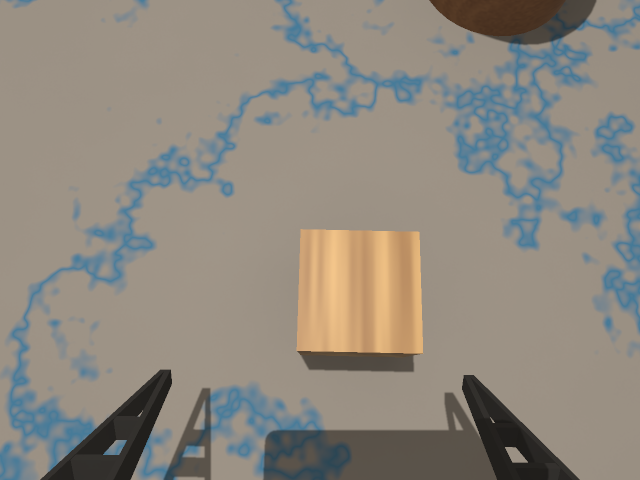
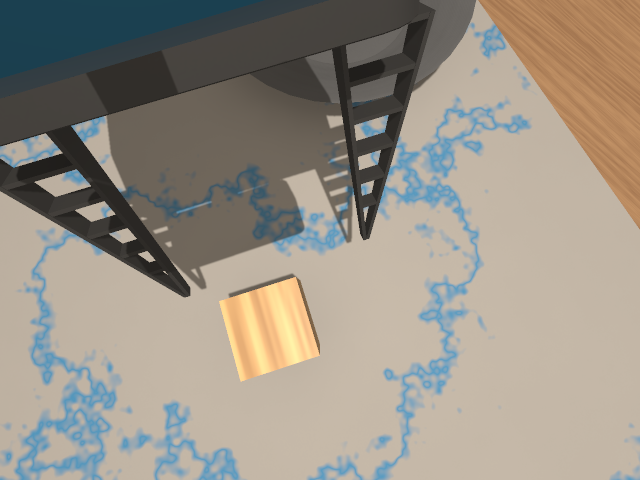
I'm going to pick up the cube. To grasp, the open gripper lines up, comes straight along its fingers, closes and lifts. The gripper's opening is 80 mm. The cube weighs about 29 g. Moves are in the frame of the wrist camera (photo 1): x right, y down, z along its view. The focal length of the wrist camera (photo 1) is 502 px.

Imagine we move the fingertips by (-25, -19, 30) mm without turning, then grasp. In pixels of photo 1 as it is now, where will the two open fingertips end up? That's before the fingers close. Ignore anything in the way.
(122, 293) and (362, 298)

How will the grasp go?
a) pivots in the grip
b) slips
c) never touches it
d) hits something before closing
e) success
d

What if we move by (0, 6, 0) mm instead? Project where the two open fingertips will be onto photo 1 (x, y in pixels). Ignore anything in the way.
(171, 398) and (462, 403)

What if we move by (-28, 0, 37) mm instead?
(122, 347) and (352, 351)
